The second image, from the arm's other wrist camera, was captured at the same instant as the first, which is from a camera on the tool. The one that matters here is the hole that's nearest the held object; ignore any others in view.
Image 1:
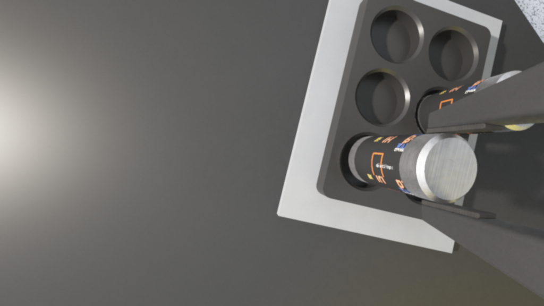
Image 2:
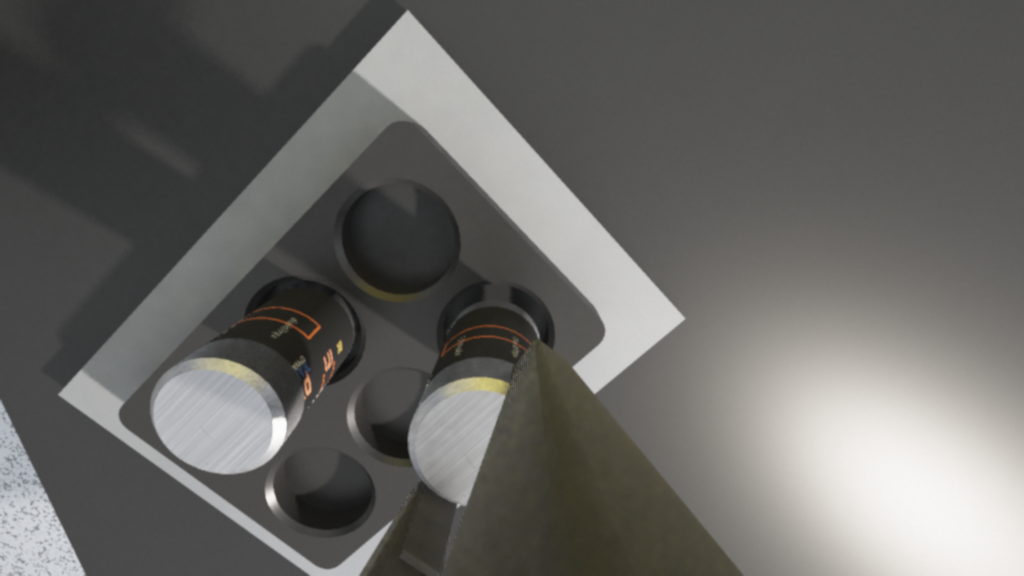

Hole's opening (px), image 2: [495, 336]
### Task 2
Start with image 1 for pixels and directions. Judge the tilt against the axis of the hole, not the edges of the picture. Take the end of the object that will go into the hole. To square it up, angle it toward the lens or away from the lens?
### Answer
Away from the lens
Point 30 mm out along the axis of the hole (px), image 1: [393, 163]
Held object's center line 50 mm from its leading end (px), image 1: [421, 165]
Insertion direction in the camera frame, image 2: [-0.03, -0.28, 0.96]
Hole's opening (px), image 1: [368, 161]
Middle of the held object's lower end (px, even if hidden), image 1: [368, 159]
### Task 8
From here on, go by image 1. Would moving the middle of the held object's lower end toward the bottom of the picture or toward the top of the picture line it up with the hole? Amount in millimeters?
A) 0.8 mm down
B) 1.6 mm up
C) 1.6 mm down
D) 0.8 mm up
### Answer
C
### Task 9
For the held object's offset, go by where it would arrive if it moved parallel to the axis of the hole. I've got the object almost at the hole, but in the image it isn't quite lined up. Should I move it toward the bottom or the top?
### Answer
bottom
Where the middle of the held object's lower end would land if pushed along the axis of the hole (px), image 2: [494, 341]
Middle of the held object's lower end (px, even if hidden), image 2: [494, 342]
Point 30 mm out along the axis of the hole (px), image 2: [494, 376]
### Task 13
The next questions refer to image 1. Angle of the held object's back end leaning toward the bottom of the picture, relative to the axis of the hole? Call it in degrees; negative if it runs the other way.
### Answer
2
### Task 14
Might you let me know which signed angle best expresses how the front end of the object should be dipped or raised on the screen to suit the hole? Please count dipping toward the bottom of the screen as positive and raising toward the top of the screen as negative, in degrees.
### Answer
+2°
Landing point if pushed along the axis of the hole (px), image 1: [367, 159]
